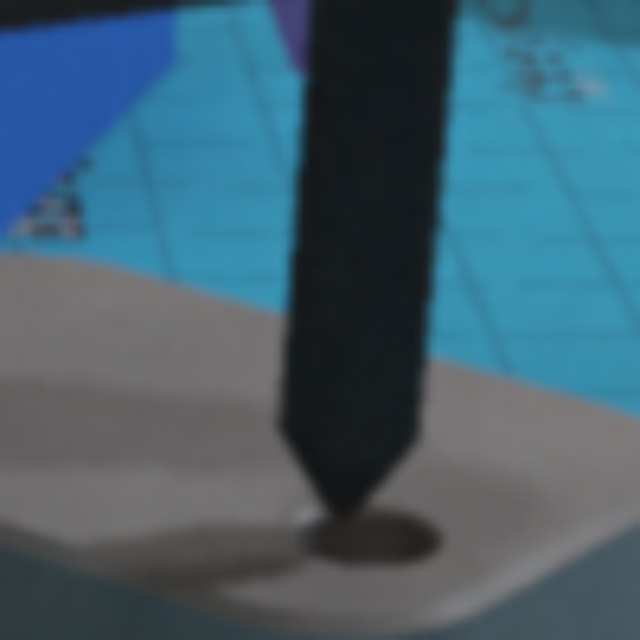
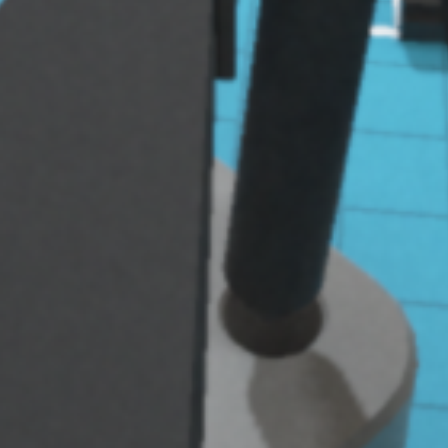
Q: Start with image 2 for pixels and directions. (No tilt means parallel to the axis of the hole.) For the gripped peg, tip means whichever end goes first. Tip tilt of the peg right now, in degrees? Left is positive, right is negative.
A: +3°
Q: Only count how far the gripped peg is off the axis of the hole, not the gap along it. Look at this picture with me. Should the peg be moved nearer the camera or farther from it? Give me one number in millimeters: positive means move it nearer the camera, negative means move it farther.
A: -2 mm
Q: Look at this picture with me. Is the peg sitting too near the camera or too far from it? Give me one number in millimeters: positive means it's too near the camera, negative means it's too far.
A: +2 mm
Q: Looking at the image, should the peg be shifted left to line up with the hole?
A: No
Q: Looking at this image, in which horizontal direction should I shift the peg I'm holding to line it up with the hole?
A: To the right.
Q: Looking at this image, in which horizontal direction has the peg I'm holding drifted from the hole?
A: To the left.
